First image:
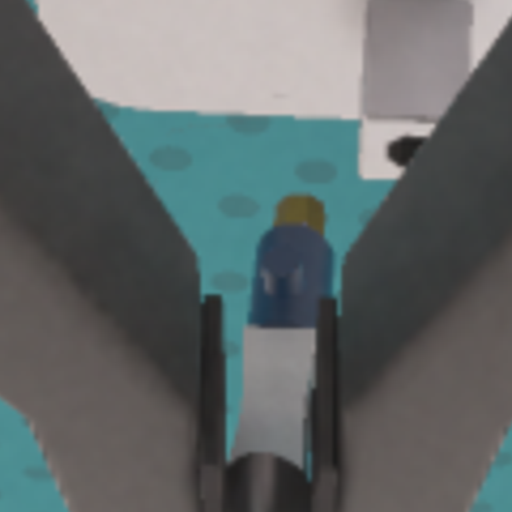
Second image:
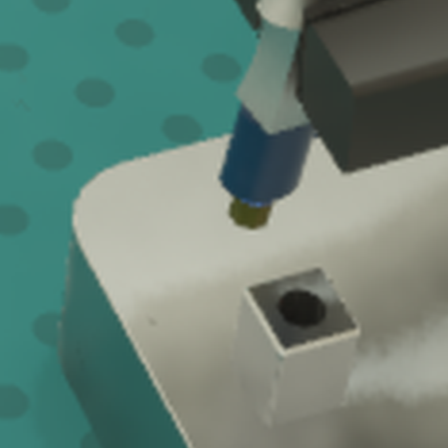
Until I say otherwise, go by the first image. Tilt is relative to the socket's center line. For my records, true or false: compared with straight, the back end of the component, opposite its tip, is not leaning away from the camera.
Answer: True
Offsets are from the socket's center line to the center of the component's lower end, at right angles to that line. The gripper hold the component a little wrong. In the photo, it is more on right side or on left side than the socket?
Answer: Left side
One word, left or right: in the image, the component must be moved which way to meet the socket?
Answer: right
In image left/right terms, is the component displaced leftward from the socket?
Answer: Yes
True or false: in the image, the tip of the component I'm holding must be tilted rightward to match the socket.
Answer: False
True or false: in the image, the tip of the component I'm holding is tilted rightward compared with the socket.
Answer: True
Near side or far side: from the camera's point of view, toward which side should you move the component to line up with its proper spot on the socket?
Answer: Near side
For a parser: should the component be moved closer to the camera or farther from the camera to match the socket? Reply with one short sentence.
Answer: It should be moved closer to the camera.
